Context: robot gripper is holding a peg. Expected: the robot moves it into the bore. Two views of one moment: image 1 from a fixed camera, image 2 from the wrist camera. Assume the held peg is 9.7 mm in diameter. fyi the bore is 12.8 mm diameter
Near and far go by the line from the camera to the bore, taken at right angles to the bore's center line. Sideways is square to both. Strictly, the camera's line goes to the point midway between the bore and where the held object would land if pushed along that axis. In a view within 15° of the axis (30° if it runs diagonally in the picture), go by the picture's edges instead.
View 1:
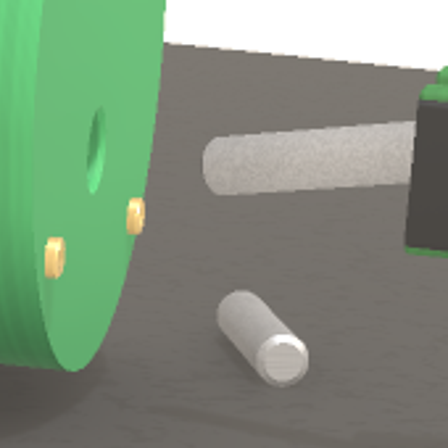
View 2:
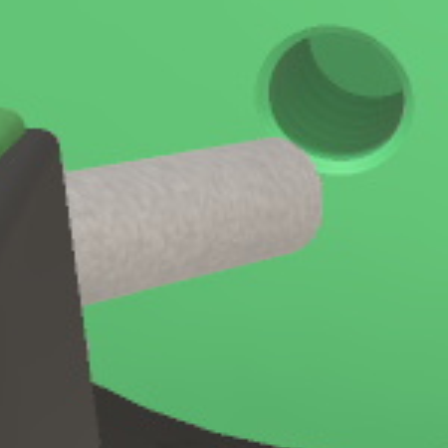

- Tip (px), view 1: (214, 166)
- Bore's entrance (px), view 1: (96, 149)
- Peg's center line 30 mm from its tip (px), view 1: (361, 155)
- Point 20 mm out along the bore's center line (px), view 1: (213, 160)
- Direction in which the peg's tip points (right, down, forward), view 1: [-0.73, -0.02, 0.69]
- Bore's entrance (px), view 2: (334, 101)
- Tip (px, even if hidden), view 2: (286, 193)
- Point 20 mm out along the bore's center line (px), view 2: (289, 180)
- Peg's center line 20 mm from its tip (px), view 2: (109, 231)
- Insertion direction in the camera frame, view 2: [0.01, -0.34, 0.94]
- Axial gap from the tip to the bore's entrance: 20.4 mm
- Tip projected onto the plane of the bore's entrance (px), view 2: (332, 112)
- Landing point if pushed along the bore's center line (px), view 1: (96, 156)

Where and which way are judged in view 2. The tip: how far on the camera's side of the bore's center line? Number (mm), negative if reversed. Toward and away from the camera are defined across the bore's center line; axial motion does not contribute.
-1.0

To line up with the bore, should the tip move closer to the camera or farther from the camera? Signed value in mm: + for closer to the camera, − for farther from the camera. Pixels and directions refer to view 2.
1.0

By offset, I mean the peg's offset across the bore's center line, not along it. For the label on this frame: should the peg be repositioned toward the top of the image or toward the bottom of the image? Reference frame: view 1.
Top
